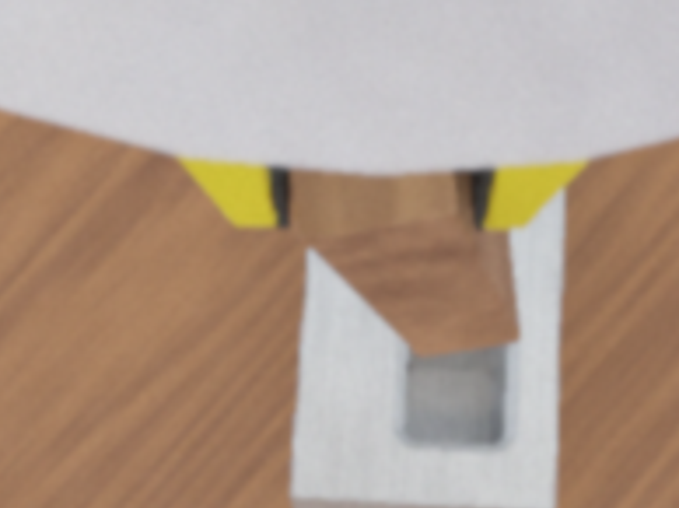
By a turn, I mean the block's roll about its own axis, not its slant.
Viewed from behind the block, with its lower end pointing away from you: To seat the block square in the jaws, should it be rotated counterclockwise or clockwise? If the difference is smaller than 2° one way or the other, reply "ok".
clockwise
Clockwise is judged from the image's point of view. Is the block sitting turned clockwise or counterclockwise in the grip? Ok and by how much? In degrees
7° counterclockwise
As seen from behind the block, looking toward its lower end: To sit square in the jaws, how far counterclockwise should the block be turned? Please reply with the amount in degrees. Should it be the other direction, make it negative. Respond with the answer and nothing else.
-7
